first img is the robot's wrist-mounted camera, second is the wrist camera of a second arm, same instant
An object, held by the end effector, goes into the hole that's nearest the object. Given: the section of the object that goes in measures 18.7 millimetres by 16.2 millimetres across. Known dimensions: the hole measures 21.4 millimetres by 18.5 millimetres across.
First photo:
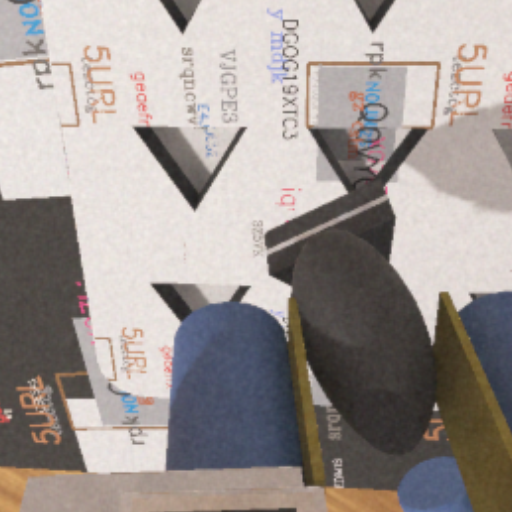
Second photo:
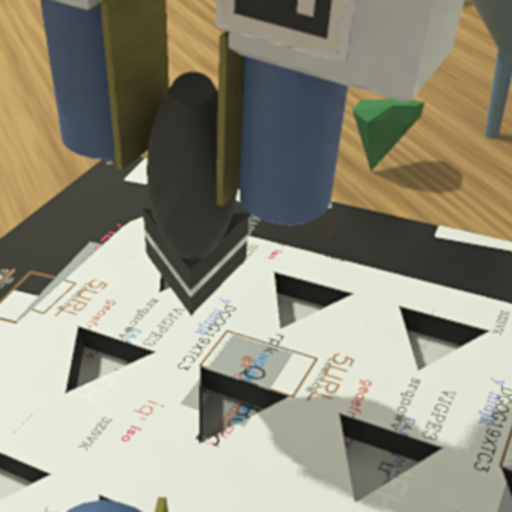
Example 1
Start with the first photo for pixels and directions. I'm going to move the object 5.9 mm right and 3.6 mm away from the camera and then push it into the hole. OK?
No. Swing the object's tail end 6° left, pivoting on its tip. Turn it 27° clockwise, as seen from its tail end. Then make that move, and slide it straight in.
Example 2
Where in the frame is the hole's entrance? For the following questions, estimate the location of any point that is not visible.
(365, 158)
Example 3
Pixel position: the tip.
(336, 231)
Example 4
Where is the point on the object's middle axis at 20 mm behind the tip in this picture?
(360, 320)
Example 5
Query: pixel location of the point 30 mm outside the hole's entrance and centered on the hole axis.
(379, 258)
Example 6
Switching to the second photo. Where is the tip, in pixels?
(194, 277)
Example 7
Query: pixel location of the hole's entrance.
(229, 400)
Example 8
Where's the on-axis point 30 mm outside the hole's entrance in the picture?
(216, 284)
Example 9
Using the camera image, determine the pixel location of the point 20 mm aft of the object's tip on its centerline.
(193, 183)
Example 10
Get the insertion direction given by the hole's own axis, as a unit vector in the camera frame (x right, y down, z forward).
[0.03, 0.72, 0.69]
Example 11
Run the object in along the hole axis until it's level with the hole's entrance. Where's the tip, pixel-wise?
(209, 382)
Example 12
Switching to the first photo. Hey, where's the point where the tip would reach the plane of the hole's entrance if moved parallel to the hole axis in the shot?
(330, 144)
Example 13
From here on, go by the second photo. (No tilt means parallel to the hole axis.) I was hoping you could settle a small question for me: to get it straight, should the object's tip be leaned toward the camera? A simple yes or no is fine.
Yes
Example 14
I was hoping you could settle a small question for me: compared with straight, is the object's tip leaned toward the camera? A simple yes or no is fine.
No
